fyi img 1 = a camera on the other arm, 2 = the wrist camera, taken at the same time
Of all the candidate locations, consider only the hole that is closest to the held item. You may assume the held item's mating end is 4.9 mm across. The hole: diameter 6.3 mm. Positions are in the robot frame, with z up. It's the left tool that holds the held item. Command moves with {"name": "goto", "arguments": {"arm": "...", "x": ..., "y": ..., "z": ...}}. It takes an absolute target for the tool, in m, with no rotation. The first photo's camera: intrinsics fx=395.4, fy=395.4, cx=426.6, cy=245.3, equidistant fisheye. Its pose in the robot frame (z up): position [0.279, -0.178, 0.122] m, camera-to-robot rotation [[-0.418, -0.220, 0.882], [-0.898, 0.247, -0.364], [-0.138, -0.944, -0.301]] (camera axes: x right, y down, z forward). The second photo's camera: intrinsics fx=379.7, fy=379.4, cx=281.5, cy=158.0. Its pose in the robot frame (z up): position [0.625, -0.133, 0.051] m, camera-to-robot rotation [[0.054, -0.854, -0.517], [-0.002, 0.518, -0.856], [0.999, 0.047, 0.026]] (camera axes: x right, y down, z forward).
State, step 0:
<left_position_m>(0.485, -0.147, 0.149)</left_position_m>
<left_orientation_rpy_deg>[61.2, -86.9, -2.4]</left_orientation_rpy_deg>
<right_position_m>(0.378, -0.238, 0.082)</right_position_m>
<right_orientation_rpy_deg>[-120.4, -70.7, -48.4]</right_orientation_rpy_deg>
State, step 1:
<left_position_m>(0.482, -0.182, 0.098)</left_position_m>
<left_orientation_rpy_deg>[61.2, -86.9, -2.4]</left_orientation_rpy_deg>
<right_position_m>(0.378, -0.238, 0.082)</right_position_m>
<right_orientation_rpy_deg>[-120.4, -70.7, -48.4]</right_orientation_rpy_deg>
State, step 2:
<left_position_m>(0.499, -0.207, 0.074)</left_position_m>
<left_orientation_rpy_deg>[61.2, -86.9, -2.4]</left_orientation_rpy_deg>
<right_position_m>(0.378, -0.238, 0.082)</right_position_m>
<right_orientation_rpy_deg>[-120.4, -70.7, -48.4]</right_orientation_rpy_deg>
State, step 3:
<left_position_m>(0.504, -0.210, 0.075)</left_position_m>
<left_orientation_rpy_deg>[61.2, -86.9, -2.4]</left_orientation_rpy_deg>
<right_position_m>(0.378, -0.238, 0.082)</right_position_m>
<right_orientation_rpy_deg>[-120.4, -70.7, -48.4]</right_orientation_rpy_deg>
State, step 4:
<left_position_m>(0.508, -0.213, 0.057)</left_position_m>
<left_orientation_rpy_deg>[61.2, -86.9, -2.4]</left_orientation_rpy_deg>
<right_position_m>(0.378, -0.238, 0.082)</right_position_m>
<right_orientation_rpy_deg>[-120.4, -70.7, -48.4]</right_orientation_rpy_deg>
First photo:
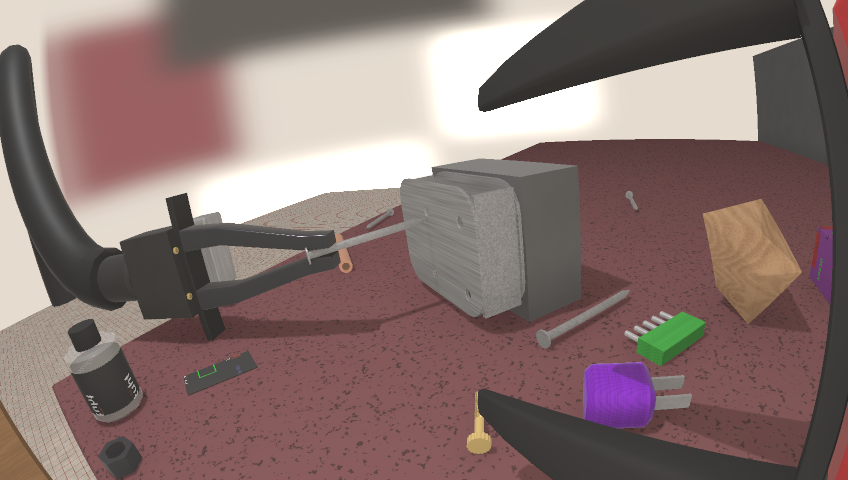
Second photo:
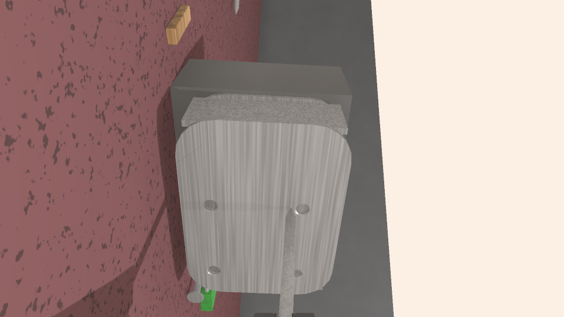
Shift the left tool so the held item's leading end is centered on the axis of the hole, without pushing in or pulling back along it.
{"name": "goto", "arguments": {"arm": "left", "x": 0.507, "y": -0.213, "z": 0.063}}

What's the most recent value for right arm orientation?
[-120.4, -70.7, -48.4]

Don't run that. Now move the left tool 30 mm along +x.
{"name": "goto", "arguments": {"arm": "left", "x": 0.538, "y": -0.213, "z": 0.057}}
